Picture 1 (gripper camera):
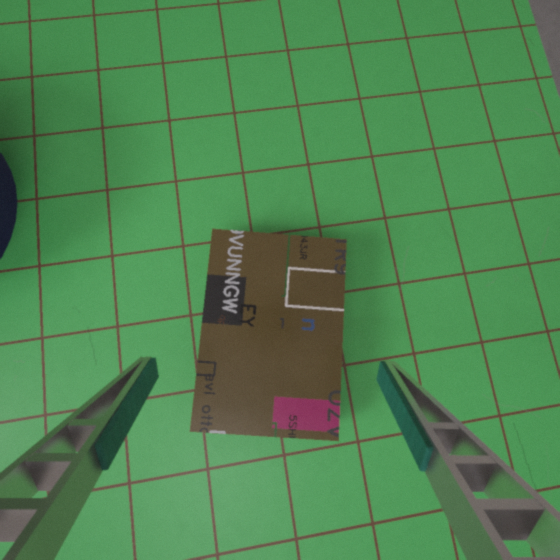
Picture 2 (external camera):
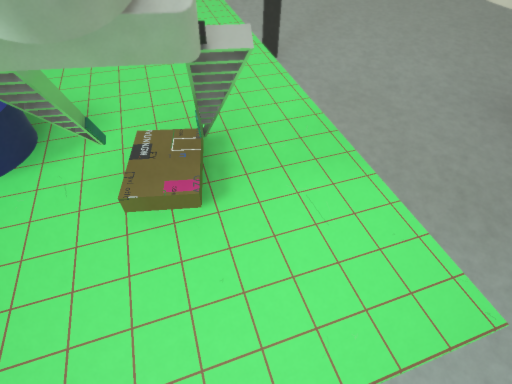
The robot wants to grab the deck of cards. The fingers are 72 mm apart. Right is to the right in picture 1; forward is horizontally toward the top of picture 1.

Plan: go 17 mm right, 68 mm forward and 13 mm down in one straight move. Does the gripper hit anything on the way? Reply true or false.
false
